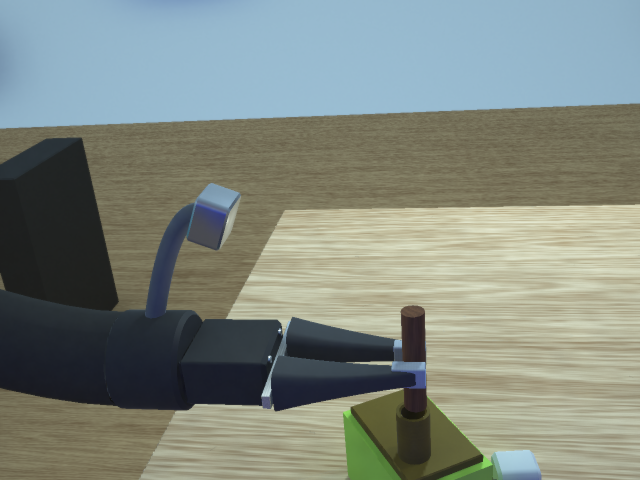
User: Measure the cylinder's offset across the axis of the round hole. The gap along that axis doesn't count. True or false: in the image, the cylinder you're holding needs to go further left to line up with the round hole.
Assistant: True
